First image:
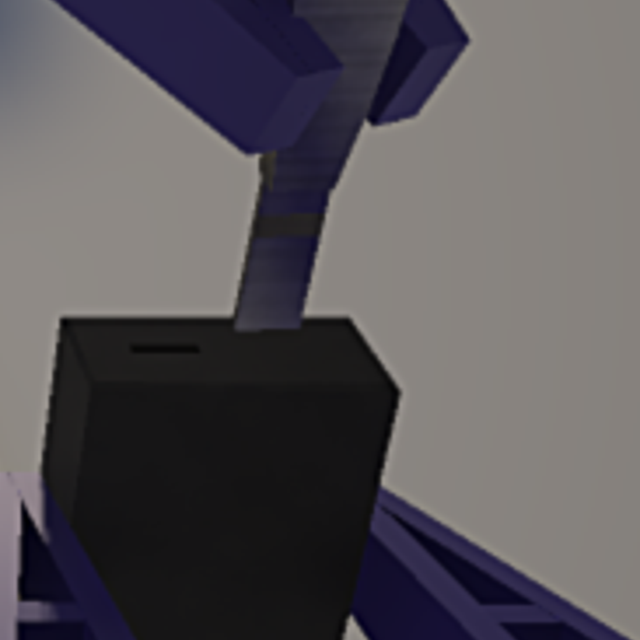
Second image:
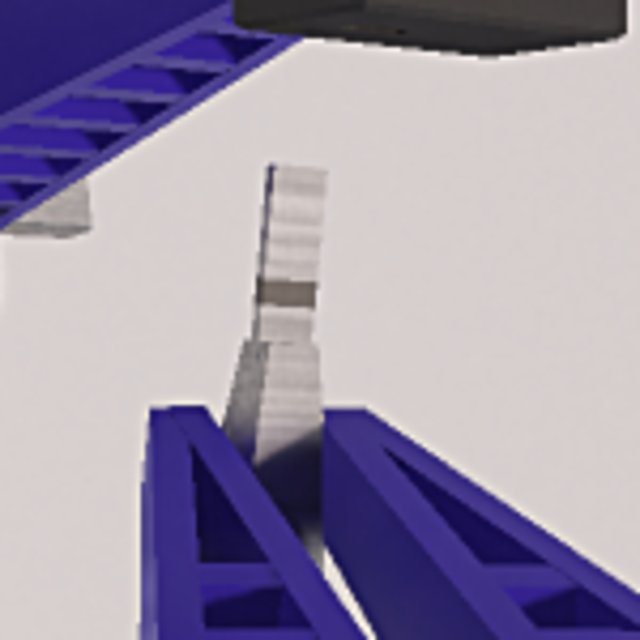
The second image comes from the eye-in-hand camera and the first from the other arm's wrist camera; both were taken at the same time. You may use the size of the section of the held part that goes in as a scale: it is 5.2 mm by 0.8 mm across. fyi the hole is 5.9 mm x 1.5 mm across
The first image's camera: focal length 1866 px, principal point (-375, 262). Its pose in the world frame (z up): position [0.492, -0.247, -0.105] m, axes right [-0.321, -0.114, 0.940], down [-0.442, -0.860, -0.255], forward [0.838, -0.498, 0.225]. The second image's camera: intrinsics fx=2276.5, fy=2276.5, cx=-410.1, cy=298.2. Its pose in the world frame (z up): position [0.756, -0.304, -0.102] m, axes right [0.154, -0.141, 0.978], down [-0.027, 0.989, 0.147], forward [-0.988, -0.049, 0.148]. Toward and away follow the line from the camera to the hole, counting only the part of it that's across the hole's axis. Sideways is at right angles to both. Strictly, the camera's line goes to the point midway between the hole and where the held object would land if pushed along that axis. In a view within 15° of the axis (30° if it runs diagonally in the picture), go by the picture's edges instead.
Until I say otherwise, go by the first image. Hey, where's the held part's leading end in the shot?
(265, 326)
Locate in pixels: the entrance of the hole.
(164, 349)
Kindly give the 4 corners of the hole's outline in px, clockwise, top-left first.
(128, 344), (196, 344), (201, 353), (132, 353)
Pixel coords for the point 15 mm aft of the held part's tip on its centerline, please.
(301, 160)
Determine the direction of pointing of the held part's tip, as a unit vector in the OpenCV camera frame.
[0.01, 0.83, 0.55]
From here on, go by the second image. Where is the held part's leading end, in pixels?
(297, 166)
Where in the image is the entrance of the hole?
(375, 29)
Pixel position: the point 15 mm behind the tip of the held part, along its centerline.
(279, 364)
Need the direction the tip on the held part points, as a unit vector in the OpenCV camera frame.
[0.08, -1.00, -0.05]
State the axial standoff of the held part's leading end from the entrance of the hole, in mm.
8.6 mm
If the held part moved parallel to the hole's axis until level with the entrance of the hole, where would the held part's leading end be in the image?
(298, 52)
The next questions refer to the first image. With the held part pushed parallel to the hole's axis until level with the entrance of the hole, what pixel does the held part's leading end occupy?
(247, 419)
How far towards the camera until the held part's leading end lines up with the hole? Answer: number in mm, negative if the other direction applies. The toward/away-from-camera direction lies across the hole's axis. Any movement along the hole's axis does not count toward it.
-9.1
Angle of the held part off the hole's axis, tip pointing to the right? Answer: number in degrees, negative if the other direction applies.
-1
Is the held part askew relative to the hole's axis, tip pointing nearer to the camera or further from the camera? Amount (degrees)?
Further, 6°
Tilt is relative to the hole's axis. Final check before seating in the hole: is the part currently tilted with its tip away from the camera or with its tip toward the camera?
It is tilted with its tip 6° away from the camera.
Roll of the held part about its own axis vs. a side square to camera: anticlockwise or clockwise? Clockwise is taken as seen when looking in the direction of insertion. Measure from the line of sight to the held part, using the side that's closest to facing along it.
Anticlockwise
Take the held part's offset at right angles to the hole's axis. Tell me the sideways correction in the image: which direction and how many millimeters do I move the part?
Left, 7.4 mm
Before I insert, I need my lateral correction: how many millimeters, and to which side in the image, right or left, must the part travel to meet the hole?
7.4 mm, left
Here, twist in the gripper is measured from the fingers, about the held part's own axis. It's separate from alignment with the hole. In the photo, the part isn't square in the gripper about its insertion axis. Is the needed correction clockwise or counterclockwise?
Counterclockwise
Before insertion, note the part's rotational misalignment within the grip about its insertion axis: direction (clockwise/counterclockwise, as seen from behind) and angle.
Clockwise, 25°
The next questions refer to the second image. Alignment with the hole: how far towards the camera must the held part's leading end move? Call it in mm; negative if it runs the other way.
10.5
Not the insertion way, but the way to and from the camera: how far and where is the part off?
10.5 mm too far from the camera
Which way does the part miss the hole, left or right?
left
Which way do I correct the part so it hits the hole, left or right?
right
